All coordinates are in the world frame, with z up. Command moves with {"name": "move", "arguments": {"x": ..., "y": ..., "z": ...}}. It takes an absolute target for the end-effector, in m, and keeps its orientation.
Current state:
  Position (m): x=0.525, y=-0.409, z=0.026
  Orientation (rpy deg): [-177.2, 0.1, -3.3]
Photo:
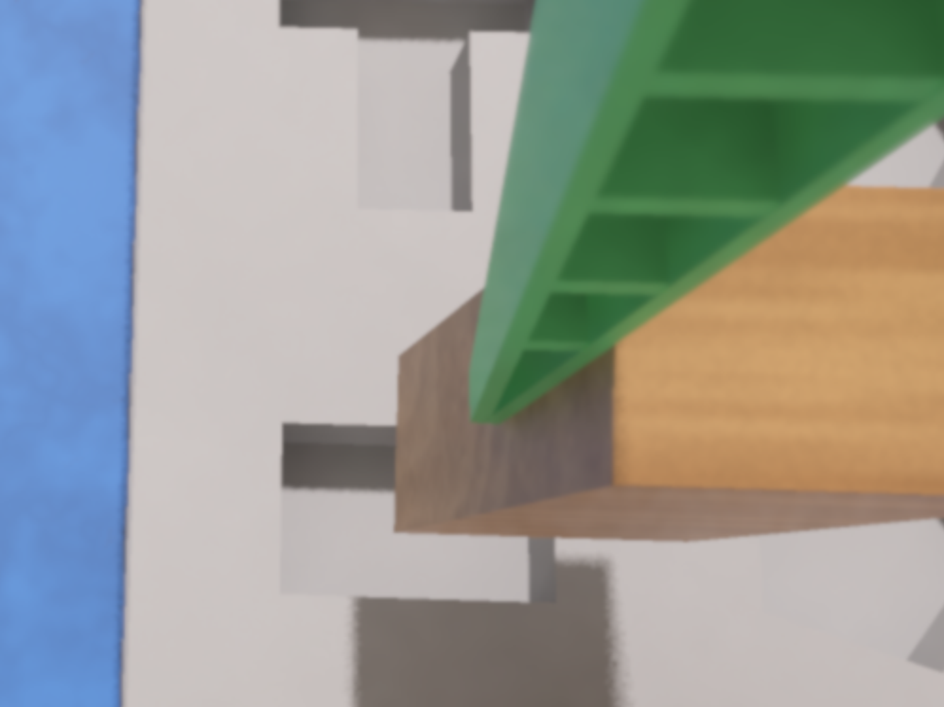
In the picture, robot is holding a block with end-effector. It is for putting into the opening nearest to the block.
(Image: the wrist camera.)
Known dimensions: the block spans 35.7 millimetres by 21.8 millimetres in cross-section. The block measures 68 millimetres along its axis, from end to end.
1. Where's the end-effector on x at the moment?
0.525 m
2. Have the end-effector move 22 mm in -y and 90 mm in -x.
{"name": "move", "arguments": {"x": 0.435, "y": -0.431, "z": 0.026}}
